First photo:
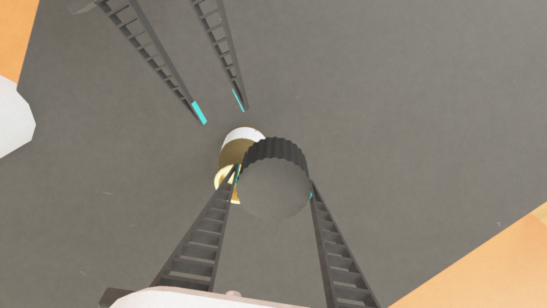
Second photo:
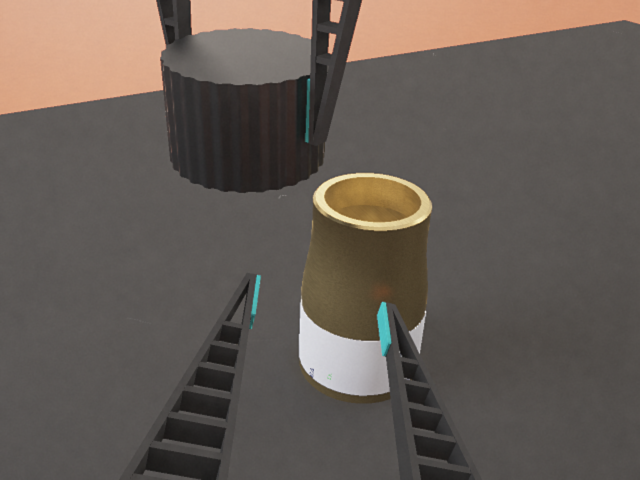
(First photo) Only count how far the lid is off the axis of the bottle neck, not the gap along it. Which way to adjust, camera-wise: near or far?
Far.
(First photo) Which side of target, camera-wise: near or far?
Near.
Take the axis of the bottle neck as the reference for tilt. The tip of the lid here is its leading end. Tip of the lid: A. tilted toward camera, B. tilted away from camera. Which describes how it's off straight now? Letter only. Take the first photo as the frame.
B
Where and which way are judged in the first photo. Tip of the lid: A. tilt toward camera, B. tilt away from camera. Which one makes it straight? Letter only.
A
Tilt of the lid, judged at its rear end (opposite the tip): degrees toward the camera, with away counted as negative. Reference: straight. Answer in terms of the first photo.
2.7°
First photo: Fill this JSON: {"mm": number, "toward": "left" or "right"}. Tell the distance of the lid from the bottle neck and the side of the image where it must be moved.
{"mm": 24, "toward": "left"}
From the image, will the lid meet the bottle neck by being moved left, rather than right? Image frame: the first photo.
Yes
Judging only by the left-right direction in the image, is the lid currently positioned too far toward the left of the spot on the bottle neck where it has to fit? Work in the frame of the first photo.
No
